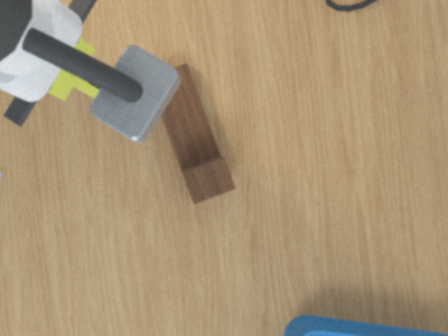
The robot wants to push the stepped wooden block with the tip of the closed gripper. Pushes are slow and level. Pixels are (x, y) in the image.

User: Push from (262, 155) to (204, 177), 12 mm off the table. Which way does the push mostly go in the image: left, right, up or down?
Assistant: left

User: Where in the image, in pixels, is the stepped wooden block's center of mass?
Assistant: (196, 148)

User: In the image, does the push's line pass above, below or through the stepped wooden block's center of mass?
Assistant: Below it

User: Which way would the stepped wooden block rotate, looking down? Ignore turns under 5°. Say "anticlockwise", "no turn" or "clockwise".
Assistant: clockwise
